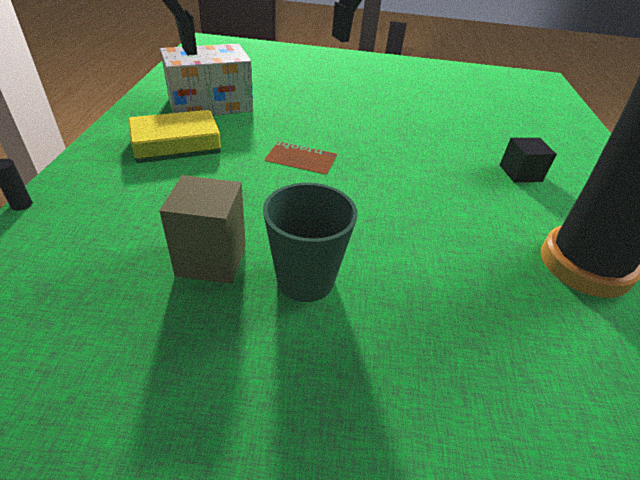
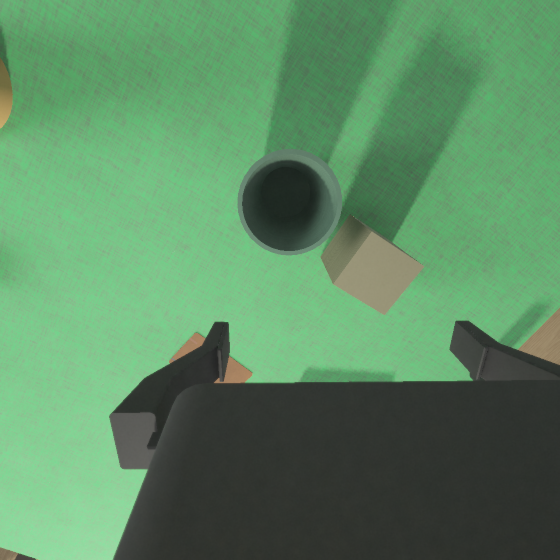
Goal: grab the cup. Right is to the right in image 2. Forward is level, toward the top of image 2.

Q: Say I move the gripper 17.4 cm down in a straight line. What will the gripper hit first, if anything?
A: The block
